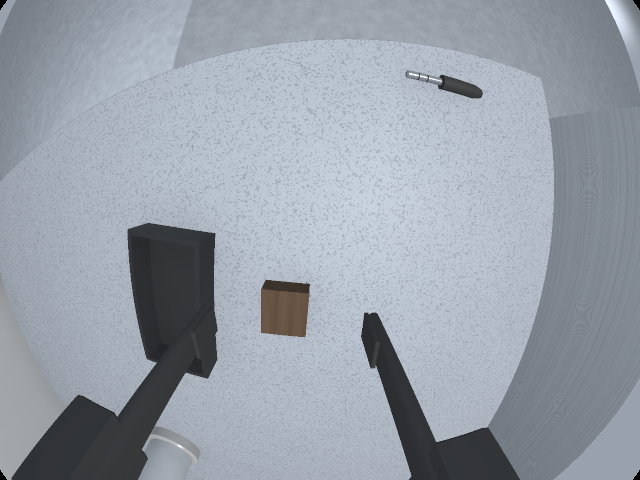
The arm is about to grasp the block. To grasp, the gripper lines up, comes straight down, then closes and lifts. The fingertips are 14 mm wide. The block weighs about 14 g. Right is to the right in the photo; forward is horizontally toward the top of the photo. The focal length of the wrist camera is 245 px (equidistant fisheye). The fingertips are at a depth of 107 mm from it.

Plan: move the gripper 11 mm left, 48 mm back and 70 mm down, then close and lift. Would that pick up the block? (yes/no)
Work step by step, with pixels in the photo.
Open fingertips: (243, 324) and (328, 328)
Their height above the table: 9 mm
Way in: clear.
The fingers overlap it by 8 mm from their tips.
Width at the pads: 34 mm
Once gripped, the pads press on it head-on.
Weight: about 14 g
Center of mass: (285, 308), 16 mm horizontally from the middle of where it's gripped
The pads can hold that.
Answer: yes
